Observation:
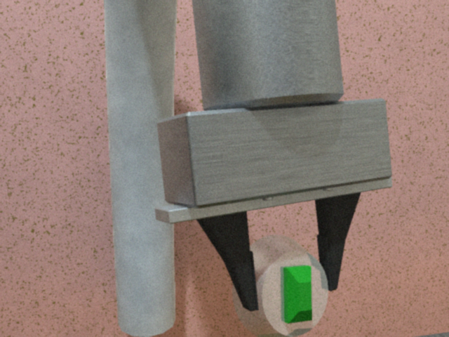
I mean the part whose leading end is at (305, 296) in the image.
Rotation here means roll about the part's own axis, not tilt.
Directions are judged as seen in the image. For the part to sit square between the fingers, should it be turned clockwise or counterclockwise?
counterclockwise
